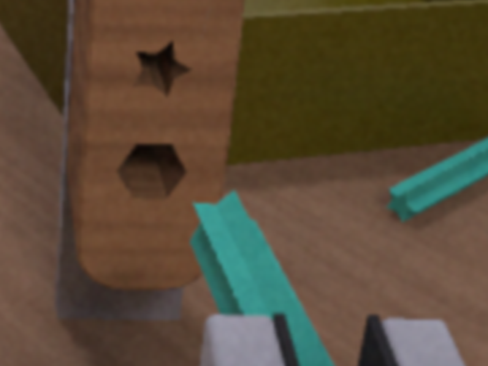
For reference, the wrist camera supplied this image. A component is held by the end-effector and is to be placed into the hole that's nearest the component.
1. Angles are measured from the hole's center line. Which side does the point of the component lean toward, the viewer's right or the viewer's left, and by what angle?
The viewer's left, 3.5°
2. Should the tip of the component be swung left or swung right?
It should be swung right.
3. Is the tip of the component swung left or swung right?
It's swung left.
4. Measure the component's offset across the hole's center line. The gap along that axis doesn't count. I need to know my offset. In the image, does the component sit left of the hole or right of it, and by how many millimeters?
Right of it, 1 mm
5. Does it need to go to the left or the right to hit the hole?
left
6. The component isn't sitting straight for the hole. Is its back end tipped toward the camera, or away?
Toward
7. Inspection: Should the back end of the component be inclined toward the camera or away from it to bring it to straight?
The back end should be inclined 2.3° away from the camera.
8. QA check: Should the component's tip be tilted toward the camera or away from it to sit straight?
The tip should be tilted 2.3° toward the camera.
